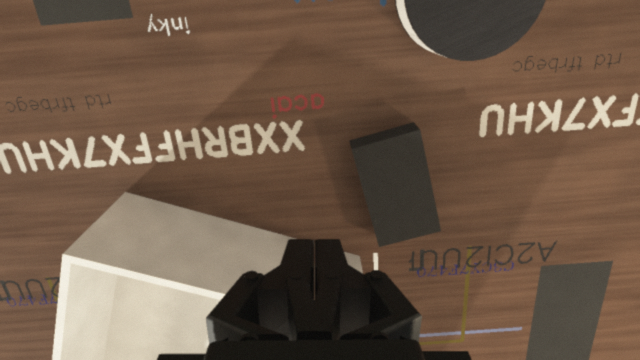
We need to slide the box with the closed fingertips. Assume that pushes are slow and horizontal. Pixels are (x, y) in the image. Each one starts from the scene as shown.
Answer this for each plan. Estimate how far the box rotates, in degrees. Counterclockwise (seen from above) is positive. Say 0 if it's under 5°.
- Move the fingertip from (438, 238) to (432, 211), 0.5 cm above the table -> 9
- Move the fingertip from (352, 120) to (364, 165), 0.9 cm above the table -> 10
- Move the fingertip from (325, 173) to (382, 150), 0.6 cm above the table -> -36
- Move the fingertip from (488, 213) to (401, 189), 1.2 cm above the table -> -17
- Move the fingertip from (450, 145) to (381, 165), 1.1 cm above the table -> 42
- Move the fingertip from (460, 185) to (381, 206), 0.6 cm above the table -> -45
